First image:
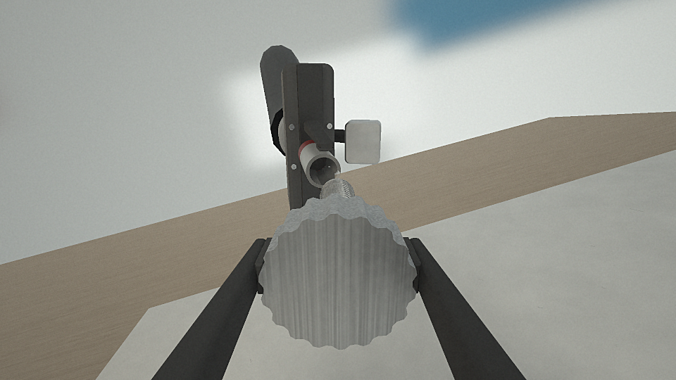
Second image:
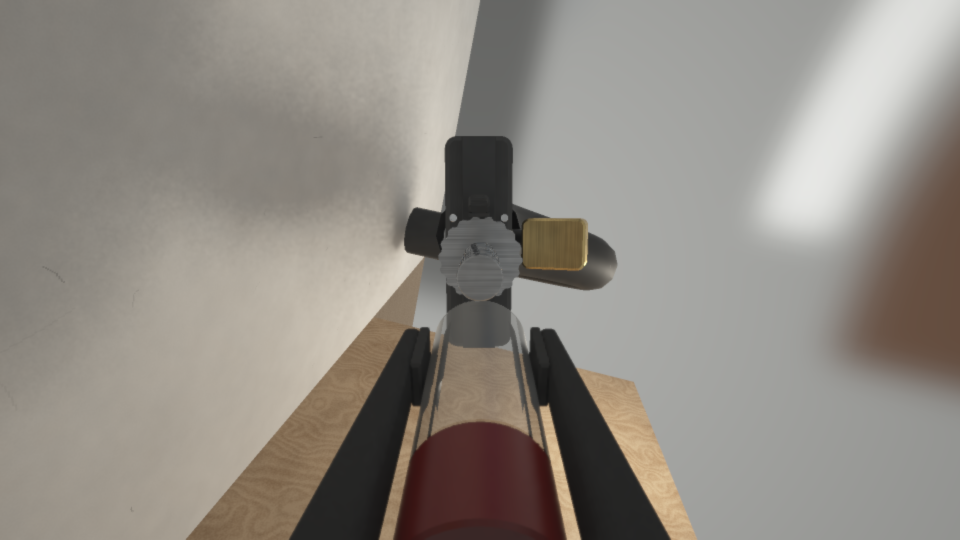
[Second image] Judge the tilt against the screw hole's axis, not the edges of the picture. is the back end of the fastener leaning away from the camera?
yes

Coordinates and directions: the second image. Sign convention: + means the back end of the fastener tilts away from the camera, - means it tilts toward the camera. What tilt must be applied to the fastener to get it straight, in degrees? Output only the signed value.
-12
